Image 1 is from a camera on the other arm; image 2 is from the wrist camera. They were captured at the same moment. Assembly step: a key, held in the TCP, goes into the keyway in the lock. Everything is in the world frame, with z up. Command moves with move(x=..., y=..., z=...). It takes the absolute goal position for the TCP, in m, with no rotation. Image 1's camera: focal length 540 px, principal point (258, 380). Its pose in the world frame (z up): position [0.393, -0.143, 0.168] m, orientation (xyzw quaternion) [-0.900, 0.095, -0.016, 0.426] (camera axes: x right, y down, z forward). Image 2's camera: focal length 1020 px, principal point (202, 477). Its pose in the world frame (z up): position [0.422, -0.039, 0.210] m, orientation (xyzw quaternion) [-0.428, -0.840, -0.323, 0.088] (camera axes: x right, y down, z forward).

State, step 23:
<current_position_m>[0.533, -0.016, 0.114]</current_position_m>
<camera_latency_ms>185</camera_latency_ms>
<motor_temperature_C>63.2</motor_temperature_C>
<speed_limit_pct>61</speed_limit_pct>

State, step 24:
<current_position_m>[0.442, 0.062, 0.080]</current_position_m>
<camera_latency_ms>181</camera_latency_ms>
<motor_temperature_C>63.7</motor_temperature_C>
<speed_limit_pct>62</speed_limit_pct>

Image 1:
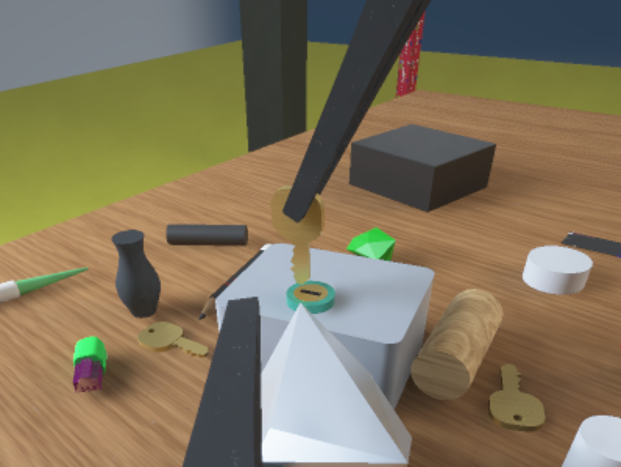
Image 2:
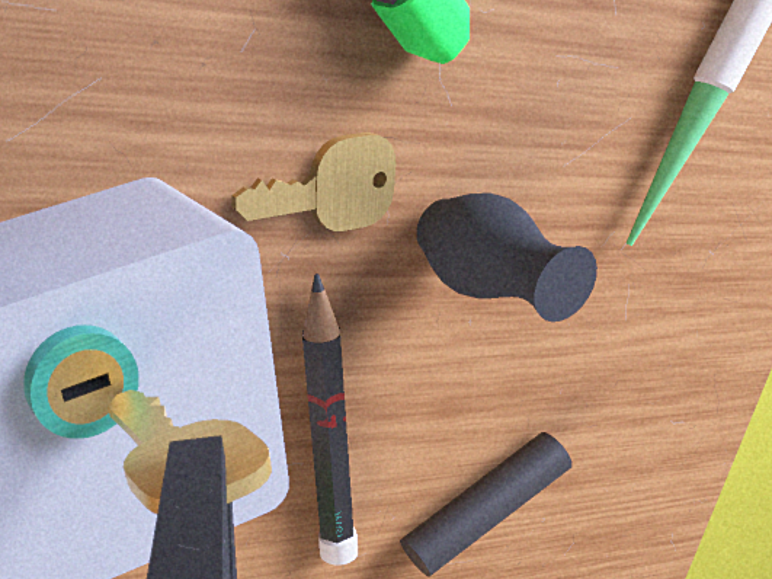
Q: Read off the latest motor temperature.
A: 63.7 C
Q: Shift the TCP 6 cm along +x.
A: move(x=0.502, y=0.062, z=0.080)
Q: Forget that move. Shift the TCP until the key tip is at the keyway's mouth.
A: move(x=0.445, y=0.055, z=0.078)
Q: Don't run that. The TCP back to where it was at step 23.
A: move(x=0.533, y=-0.016, z=0.114)
